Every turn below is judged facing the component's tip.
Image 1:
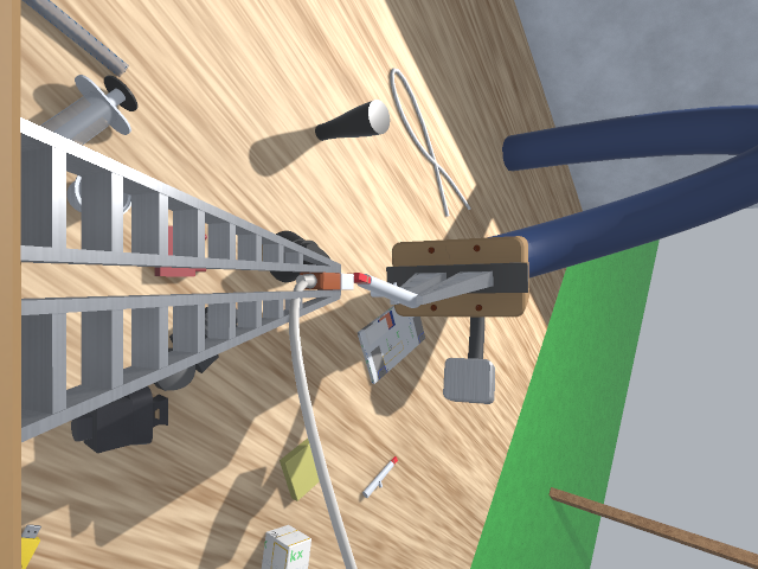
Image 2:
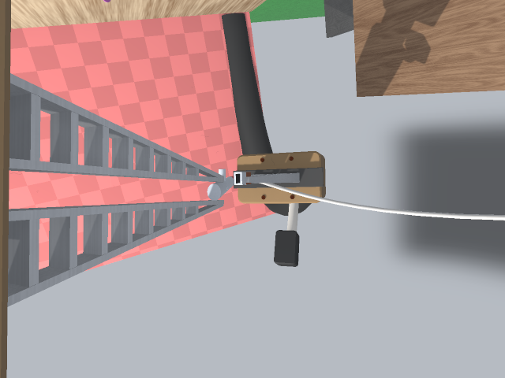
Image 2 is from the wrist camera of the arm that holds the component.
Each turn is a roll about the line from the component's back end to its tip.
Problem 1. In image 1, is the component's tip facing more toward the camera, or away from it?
Toward

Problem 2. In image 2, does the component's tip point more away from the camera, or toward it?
Away
